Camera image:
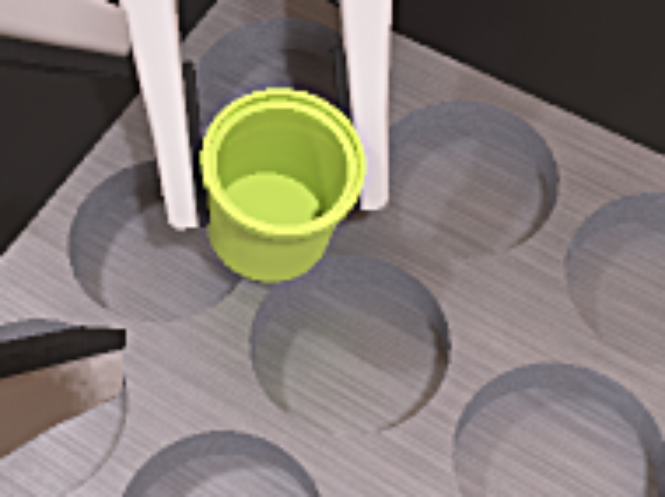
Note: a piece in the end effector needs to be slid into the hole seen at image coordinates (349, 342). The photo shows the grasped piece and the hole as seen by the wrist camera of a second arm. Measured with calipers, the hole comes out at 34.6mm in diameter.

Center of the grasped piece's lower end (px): [268, 225]
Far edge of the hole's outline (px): [343, 255]
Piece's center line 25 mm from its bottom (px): [283, 160]
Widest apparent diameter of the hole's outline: 201 px
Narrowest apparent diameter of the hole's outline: 179 px
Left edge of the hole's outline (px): [249, 346]
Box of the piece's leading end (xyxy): [207, 170, 329, 281]
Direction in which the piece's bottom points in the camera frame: [-0.07, 0.45, 0.89]
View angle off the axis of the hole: 27°
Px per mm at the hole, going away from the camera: 5.2
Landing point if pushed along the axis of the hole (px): [268, 231]
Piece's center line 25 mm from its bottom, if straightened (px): [261, 146]

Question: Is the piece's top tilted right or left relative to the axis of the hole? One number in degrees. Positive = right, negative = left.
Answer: 8

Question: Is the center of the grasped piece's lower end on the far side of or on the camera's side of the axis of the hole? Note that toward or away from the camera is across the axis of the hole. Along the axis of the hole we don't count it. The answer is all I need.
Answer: Far side

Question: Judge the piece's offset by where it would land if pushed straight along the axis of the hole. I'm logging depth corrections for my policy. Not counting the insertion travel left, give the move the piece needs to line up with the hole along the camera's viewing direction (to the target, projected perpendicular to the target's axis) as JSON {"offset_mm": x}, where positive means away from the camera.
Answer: {"offset_mm": -23.1}

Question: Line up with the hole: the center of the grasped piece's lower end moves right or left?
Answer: Right

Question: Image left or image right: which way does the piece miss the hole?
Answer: Image left

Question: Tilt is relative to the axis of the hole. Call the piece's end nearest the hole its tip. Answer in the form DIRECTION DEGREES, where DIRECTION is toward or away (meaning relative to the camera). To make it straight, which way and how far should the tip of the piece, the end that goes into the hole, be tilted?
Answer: toward 6

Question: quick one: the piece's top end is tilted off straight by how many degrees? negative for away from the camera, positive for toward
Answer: +6°
